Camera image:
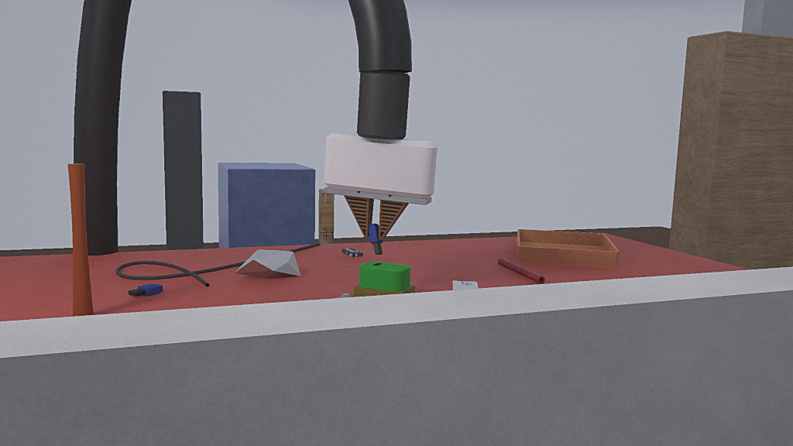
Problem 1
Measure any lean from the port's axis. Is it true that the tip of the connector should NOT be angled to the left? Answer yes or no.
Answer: no

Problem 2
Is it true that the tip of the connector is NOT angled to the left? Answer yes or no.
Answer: yes

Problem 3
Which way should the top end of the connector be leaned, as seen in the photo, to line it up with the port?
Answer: Right

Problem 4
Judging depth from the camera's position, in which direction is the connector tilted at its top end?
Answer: Away from the camera's position

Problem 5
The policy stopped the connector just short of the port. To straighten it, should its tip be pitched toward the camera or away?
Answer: Its tip should be pitched away from the camera.

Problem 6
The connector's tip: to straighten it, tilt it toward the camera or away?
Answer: Away, by 18°.
